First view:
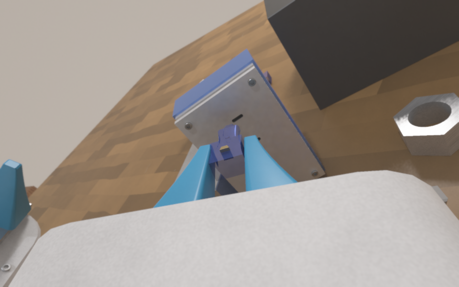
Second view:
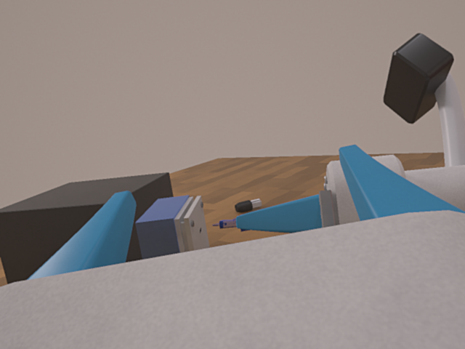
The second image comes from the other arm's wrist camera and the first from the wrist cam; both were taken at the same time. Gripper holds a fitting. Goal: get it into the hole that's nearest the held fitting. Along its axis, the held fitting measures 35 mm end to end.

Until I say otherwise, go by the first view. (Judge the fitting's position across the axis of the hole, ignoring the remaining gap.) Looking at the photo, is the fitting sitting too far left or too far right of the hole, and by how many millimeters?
Too far left, 5.4 mm
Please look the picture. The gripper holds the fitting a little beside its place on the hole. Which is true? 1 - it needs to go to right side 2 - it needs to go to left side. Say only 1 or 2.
1
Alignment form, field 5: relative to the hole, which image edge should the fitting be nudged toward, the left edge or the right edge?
Right edge
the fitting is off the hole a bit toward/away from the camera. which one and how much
toward, 2.0 mm
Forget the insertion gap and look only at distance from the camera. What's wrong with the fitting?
Too close to the camera.
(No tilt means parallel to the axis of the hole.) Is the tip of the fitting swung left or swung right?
It's swung right.
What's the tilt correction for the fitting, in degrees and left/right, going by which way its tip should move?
6° left
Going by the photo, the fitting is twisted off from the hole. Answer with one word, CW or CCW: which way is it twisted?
CW
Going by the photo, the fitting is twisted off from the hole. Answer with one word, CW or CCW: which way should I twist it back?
CCW
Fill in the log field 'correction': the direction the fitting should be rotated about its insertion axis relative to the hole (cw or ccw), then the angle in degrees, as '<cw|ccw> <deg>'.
ccw 15
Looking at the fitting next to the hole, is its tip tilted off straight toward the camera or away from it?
Its tip is tilted off toward the camera.
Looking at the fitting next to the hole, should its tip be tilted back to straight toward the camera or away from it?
Its tip should be tilted back away from the camera.
